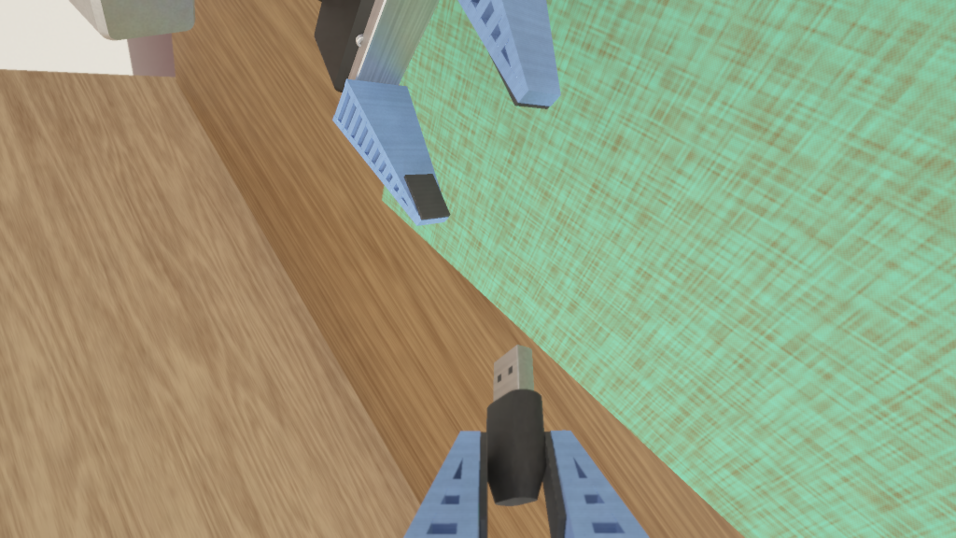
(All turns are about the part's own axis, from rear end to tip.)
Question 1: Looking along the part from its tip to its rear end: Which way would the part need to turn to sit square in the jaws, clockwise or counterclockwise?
clockwise
